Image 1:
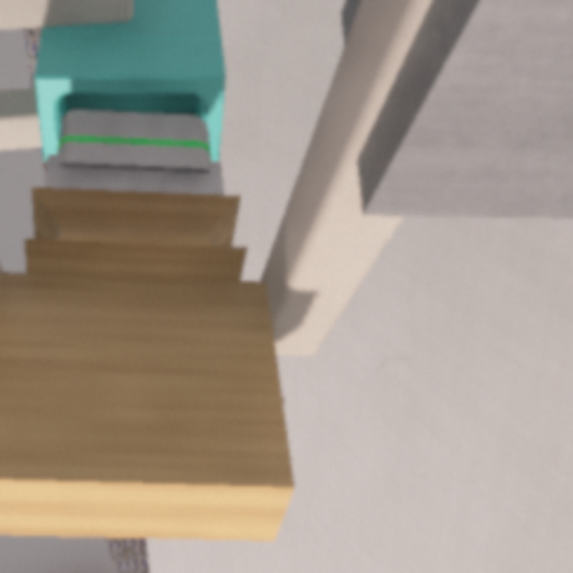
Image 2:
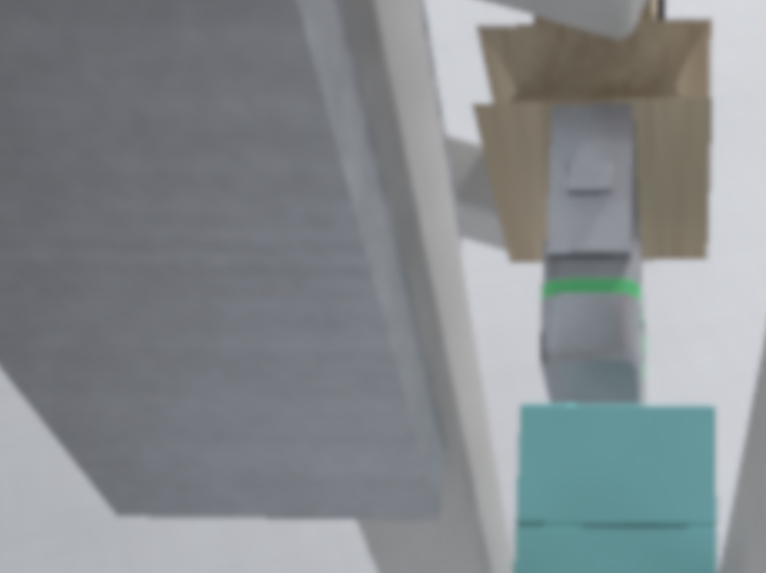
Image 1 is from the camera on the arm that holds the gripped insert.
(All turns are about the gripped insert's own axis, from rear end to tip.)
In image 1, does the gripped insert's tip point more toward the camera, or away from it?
away

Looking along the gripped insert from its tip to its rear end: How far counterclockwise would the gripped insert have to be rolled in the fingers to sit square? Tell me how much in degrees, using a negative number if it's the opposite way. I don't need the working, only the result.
-2
